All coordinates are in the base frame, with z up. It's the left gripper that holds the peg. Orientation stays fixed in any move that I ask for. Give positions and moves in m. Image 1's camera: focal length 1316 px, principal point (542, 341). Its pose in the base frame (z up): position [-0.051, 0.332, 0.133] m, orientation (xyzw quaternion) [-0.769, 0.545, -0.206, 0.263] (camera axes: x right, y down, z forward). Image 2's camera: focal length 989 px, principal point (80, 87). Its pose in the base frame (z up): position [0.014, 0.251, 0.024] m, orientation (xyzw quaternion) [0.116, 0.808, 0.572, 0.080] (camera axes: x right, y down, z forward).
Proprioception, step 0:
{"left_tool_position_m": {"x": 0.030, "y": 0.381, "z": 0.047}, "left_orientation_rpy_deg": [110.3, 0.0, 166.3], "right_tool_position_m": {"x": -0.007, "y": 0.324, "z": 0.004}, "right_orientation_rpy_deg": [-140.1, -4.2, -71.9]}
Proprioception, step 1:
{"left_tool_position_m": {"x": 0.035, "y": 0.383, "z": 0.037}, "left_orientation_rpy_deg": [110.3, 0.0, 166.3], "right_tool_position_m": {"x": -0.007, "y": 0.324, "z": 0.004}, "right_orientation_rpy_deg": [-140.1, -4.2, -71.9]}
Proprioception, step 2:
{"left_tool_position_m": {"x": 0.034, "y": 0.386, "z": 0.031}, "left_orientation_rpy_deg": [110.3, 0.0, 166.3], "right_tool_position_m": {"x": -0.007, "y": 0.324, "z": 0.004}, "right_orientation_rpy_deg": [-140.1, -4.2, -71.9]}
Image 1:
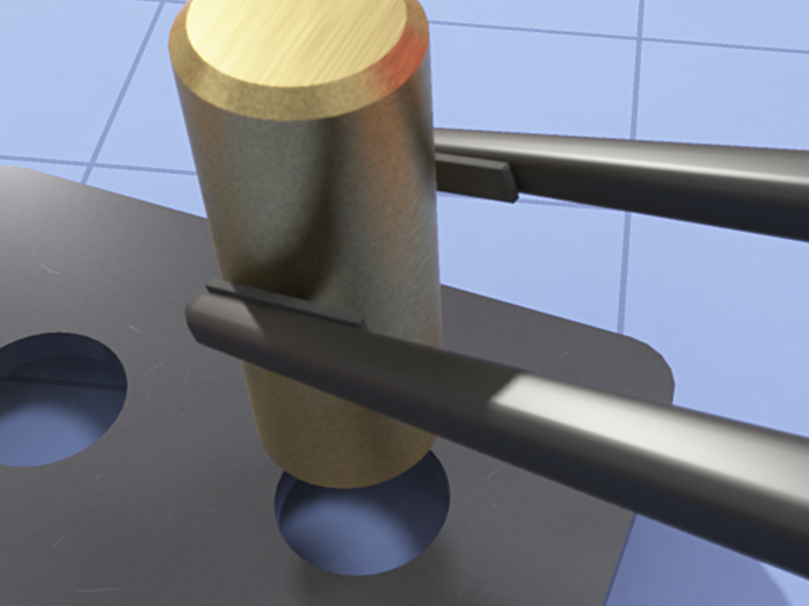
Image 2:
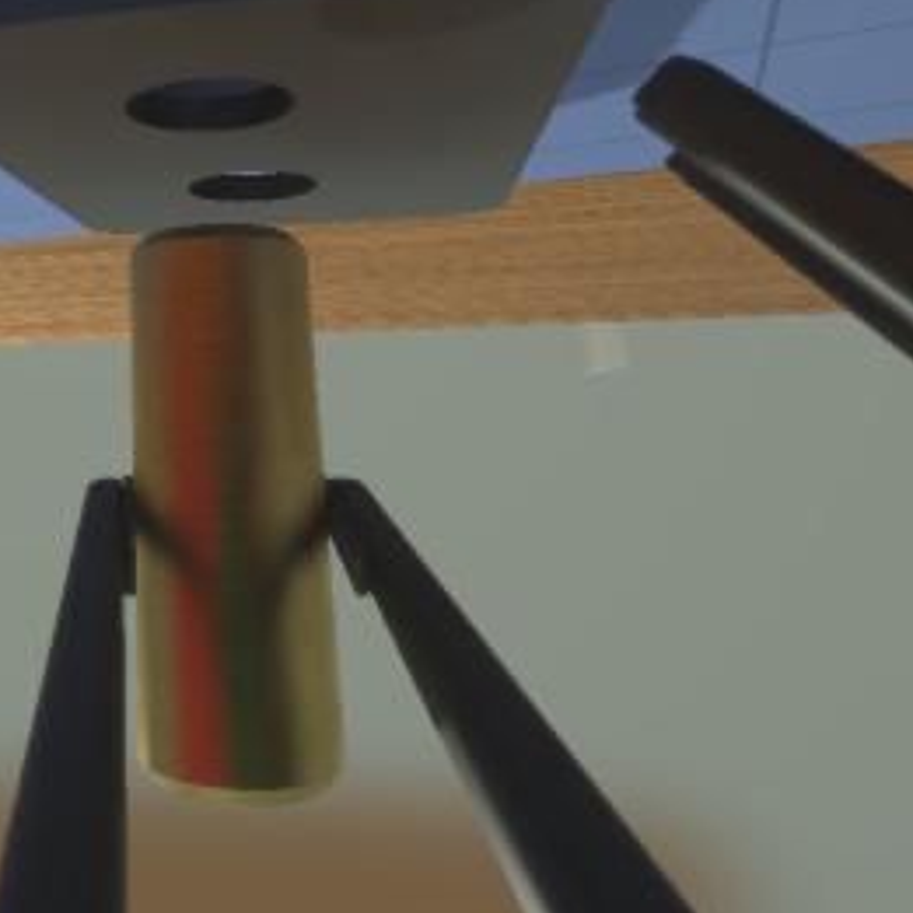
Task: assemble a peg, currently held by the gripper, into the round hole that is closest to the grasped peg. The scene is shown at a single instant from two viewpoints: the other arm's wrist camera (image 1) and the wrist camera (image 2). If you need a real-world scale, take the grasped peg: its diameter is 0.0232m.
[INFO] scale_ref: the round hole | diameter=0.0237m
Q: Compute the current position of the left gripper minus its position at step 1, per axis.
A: {"x": -0.001, "y": 0.003, "z": -0.006}
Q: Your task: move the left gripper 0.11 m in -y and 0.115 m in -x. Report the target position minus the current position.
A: {"x": -0.115, "y": -0.110, "z": 0.000}
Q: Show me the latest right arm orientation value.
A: [-140.1, -4.2, -71.9]
